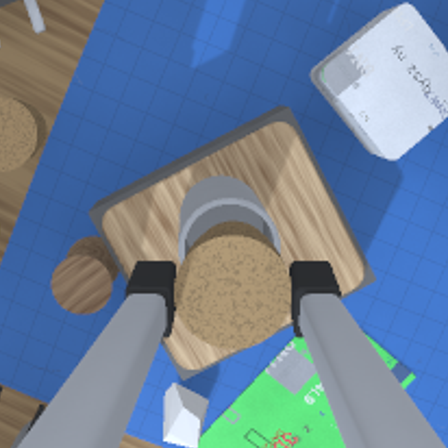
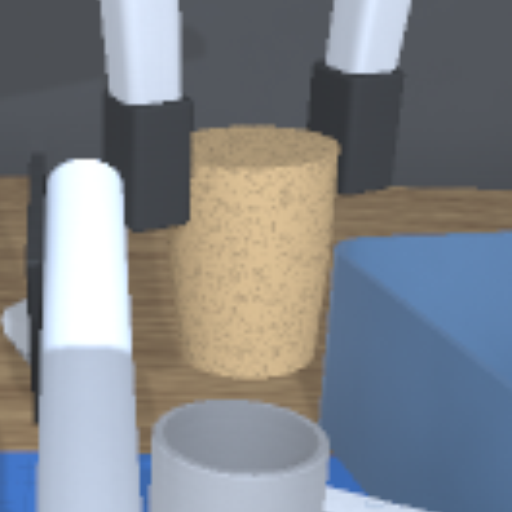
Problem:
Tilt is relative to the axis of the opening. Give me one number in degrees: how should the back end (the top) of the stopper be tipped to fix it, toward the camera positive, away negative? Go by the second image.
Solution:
-2°
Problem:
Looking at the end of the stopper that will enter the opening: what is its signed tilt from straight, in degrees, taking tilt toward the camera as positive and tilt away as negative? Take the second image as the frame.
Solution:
-2°
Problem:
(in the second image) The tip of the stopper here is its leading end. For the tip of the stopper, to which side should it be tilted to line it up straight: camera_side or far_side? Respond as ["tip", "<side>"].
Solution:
["tip", "camera_side"]
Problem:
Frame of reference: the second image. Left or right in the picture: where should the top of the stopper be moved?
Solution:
Right
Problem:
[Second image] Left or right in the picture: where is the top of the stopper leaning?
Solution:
Left
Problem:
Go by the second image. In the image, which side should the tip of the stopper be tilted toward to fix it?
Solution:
Left
